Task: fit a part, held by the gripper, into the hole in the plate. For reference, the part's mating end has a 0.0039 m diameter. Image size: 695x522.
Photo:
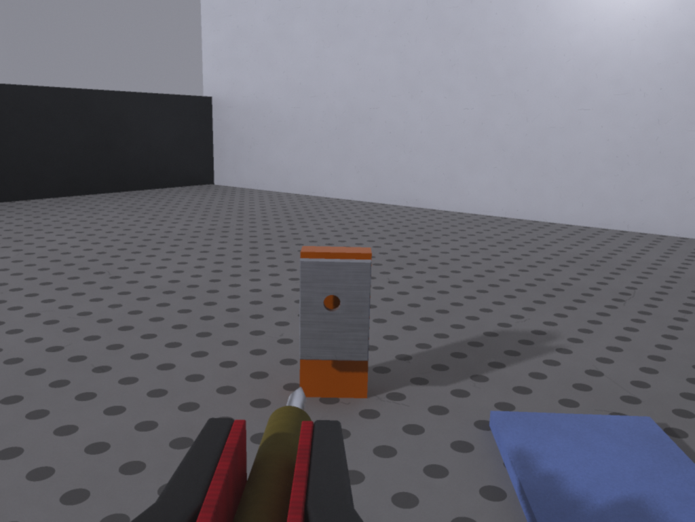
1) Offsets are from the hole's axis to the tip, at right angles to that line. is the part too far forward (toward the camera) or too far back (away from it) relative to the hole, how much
too far forward, 1.9 mm

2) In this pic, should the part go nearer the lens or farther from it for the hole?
Farther

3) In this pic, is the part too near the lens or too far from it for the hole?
Too near

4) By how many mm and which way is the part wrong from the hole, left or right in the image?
5.5 mm left

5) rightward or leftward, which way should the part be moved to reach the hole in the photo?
rightward

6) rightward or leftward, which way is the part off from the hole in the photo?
leftward

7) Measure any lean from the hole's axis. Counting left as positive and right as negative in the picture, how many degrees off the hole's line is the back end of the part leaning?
2°

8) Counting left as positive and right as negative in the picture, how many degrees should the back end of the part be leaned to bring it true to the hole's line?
-2°

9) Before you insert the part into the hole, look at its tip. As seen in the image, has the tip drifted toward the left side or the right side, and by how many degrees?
The right side, 2 degrees
